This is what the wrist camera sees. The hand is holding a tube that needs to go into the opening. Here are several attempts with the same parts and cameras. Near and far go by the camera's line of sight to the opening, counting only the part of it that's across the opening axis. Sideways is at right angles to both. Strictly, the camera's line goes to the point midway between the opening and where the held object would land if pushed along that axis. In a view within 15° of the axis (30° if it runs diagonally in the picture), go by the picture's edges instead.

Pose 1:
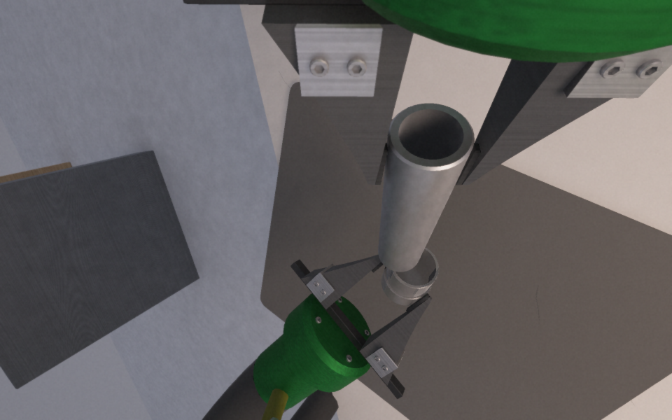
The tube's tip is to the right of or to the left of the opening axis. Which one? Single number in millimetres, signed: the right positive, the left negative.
-12.5
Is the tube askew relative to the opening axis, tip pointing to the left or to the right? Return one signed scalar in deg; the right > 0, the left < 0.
2

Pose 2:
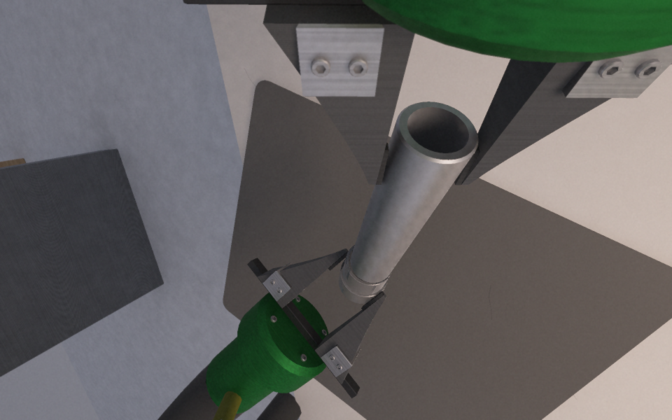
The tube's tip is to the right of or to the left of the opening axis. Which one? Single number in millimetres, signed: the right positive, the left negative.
1.1
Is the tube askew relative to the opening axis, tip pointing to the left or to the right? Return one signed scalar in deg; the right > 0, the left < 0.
-1

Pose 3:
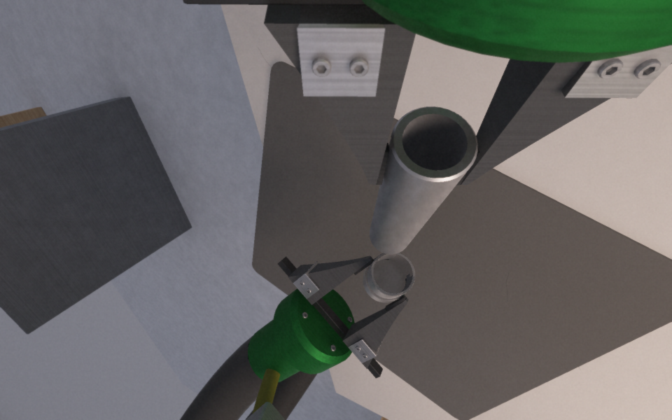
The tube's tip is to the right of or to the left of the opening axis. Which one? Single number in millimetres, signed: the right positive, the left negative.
-4.4
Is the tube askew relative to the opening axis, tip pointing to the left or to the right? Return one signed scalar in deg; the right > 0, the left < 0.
4

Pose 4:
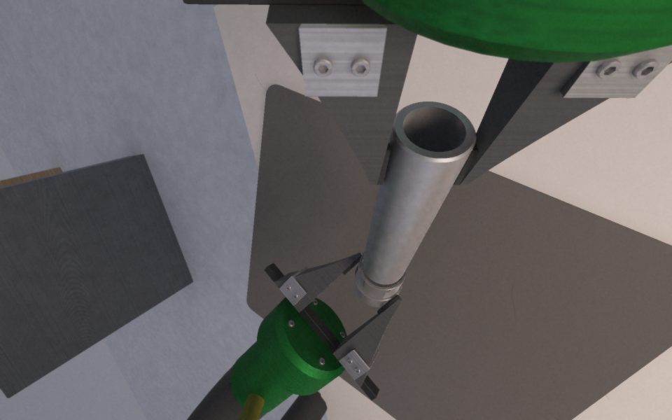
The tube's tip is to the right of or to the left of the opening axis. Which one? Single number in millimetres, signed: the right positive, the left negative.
0.0
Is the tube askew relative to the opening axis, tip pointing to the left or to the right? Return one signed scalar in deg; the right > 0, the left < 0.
0

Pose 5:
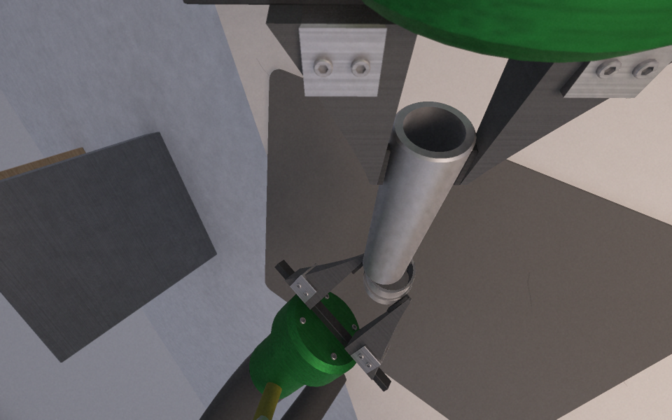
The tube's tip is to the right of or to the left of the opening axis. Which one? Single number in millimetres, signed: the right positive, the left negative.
-5.2
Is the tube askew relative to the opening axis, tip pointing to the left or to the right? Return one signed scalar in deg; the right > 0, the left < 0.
-1
